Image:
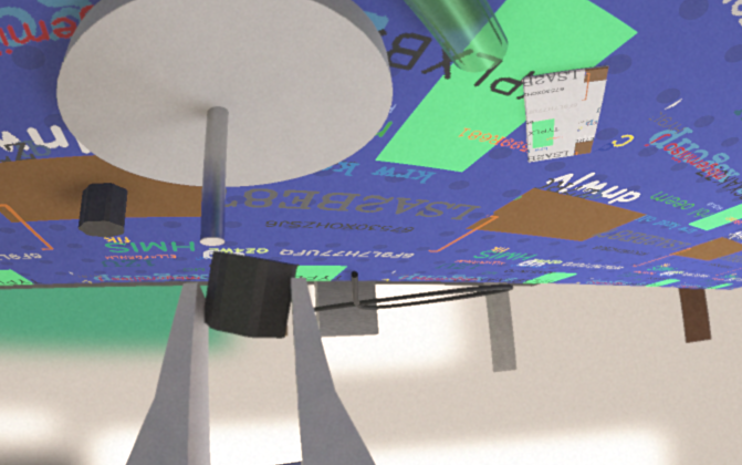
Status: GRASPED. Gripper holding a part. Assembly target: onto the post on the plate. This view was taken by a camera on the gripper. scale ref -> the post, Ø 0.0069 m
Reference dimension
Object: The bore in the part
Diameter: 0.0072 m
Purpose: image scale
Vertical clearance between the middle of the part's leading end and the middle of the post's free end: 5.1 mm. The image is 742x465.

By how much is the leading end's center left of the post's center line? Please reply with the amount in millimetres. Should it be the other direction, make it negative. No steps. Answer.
-12.3
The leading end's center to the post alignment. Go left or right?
Left
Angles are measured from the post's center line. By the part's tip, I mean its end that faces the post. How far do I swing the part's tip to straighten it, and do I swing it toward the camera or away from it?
18°, away from the camera
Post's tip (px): (212, 241)
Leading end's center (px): (256, 257)
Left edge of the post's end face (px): (200, 242)
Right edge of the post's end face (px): (224, 241)
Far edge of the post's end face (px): (213, 245)
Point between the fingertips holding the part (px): (246, 291)
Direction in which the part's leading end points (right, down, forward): [0.18, -0.98, -0.10]
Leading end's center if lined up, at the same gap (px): (212, 259)
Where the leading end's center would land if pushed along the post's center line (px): (256, 240)
